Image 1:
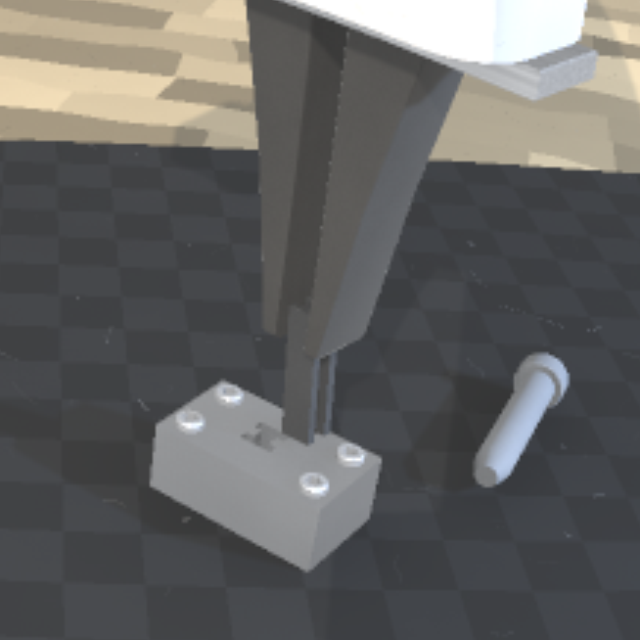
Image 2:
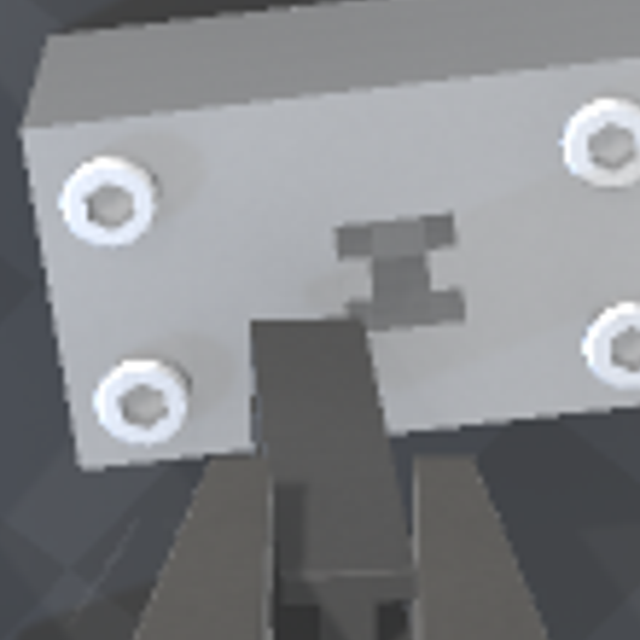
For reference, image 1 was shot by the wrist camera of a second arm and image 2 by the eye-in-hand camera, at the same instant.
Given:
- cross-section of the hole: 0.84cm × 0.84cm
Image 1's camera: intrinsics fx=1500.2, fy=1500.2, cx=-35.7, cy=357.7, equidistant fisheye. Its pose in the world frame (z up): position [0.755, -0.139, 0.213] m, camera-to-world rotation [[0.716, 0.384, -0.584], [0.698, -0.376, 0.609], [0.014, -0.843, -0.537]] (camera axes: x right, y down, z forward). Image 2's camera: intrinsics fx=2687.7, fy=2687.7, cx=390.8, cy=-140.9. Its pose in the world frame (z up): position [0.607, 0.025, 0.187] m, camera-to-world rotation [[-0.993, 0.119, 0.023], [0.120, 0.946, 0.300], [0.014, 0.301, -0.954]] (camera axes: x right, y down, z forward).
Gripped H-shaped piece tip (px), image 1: (305, 433)
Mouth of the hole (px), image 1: (265, 436)
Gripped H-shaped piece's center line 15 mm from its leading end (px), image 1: (309, 376)
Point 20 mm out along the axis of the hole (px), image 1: (276, 363)
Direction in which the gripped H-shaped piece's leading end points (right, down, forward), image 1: [0.05, 0.87, 0.49]
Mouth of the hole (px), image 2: (400, 274)
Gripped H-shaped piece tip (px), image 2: (306, 369)
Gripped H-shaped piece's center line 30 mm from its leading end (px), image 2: (343, 606)
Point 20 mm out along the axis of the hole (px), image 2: (405, 417)
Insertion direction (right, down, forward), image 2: [-0.01, -0.30, 0.95]
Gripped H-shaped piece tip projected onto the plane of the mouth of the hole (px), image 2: (306, 357)
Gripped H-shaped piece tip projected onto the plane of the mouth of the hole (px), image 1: (304, 439)
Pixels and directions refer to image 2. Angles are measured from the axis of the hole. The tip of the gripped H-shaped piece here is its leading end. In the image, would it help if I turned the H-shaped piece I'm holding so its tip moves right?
Yes
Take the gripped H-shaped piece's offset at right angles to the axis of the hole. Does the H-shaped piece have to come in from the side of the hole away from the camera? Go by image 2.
Yes
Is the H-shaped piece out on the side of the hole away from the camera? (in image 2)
Yes
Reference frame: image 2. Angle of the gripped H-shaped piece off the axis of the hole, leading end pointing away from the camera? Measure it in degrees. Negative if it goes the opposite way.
0.9
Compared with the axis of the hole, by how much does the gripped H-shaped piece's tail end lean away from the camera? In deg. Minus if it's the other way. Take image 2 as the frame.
-0.9
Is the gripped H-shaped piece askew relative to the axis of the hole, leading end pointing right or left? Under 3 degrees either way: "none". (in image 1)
Right
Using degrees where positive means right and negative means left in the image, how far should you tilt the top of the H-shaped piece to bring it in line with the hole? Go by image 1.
4.7°
